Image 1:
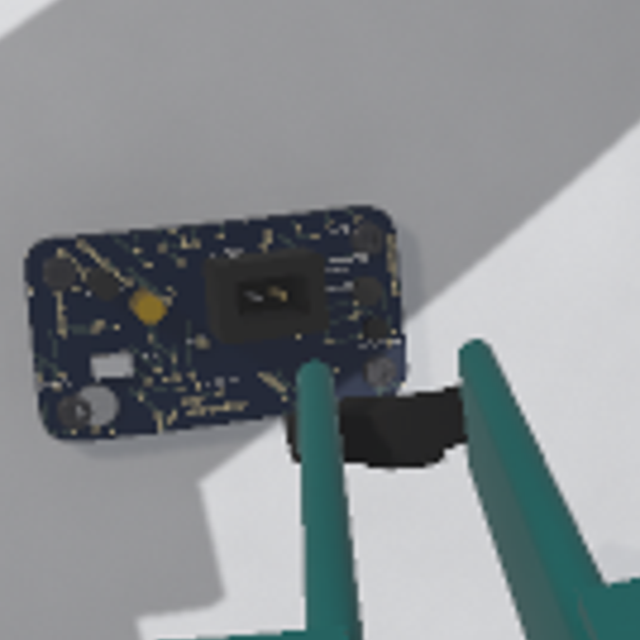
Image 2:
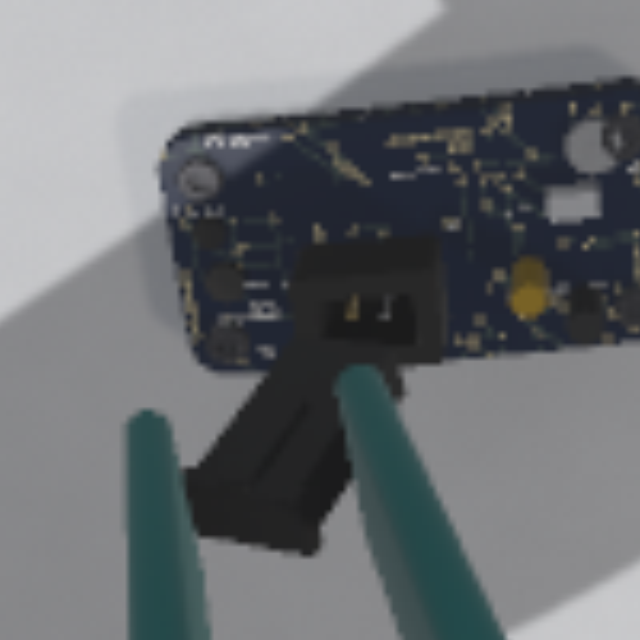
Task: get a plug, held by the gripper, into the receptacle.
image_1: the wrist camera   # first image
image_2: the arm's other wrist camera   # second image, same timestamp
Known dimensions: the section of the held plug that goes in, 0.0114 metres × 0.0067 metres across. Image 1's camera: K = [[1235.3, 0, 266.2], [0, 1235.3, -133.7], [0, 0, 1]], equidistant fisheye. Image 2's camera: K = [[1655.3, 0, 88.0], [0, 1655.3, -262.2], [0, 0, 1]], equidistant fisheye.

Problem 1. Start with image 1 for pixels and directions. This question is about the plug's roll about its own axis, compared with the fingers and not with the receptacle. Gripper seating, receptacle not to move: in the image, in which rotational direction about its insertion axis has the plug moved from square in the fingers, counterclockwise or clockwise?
Counterclockwise
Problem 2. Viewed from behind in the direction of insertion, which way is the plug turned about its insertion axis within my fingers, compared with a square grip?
Anticlockwise
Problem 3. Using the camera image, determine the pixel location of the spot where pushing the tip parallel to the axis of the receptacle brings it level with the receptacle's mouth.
(260, 380)
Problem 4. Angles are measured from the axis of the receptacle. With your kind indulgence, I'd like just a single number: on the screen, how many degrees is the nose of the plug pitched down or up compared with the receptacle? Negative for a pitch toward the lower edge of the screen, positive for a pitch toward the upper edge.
-12°
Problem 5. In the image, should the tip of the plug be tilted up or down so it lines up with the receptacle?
up
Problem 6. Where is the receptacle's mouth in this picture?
(273, 298)
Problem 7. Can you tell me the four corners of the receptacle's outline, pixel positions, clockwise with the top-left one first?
(235, 281), (306, 272), (310, 315), (239, 325)
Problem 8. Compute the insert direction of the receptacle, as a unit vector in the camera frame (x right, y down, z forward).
[-0.25, 0.19, 0.95]
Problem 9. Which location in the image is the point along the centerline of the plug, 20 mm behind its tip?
(416, 427)
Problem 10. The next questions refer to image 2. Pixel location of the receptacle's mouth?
(366, 323)
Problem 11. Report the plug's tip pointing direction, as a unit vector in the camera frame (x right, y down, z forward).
[0.53, -0.37, 0.77]
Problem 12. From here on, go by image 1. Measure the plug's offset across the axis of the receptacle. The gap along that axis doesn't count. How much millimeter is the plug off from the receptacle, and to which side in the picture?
2.1 mm to the left
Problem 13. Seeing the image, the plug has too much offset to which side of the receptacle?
The left
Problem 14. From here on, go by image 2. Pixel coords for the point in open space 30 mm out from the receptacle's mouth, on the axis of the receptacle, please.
(336, 458)
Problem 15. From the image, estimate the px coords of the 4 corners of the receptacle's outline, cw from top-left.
(314, 301), (412, 293), (418, 344), (322, 352)
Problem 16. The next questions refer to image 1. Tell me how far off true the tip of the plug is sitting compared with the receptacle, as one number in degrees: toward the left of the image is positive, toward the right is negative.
19°
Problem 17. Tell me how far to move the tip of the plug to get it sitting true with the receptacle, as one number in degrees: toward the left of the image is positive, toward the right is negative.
-19°
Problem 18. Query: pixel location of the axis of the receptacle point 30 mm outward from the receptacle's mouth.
(329, 329)
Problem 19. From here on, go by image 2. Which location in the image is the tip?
(350, 363)
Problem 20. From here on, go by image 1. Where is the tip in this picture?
(320, 429)
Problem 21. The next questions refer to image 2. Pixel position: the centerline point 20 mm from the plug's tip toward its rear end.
(255, 500)
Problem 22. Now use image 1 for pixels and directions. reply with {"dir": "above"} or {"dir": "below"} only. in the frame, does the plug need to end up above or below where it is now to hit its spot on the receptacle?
{"dir": "above"}
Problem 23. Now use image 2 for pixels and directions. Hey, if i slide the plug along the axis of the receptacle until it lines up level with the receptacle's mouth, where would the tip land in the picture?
(381, 223)
